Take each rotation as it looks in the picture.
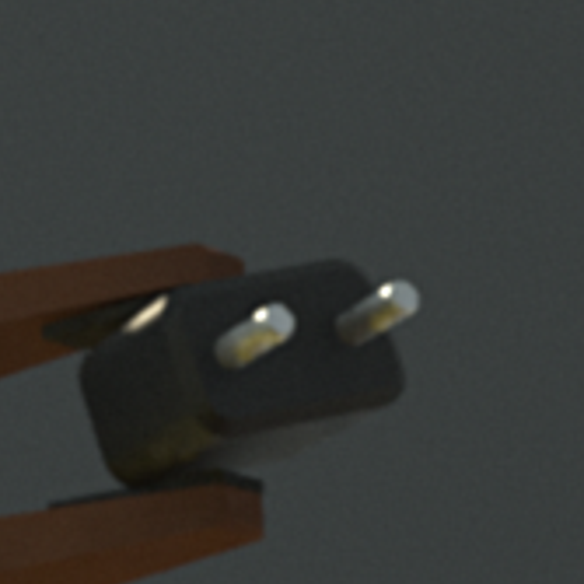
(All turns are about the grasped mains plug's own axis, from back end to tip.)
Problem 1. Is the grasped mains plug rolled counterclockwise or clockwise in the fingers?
counterclockwise
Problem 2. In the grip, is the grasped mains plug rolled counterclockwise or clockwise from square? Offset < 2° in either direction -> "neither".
counterclockwise
